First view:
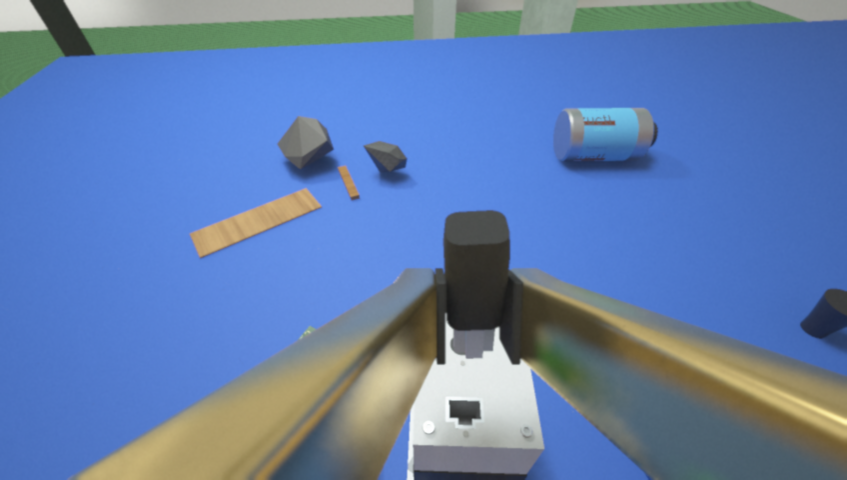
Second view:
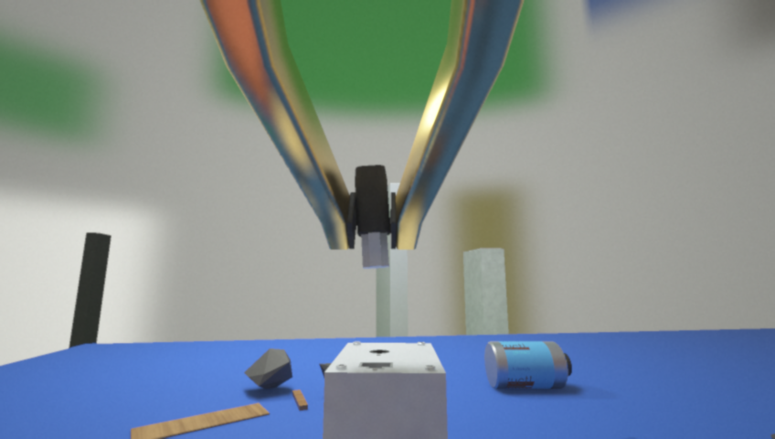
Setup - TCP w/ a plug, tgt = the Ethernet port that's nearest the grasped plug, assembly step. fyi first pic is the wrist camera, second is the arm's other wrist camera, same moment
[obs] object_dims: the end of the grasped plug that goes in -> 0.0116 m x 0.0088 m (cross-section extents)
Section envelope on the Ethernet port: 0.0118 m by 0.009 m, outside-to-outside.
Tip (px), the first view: (472, 342)
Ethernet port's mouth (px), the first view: (464, 409)
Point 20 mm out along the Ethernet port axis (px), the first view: (469, 386)
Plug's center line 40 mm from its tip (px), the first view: (475, 247)
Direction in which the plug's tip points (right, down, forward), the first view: [0.07, 0.74, 0.67]
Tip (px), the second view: (376, 267)
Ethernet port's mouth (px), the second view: (376, 364)
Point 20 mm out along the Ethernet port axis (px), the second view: (376, 314)
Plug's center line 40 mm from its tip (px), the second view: (371, 182)
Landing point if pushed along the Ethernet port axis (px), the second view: (375, 362)
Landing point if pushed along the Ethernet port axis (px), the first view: (462, 396)
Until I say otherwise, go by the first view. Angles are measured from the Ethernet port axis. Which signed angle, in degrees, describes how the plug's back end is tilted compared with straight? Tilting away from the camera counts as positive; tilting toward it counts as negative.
+2°
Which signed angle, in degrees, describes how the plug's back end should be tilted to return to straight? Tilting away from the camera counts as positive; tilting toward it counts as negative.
-2°
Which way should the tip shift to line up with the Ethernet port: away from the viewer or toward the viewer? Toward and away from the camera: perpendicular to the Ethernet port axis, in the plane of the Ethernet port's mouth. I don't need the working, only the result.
Toward
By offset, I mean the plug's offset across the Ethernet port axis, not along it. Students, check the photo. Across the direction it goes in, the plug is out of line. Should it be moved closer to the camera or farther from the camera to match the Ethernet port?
Closer
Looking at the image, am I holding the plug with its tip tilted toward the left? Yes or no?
No
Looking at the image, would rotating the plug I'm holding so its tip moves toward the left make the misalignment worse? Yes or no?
No
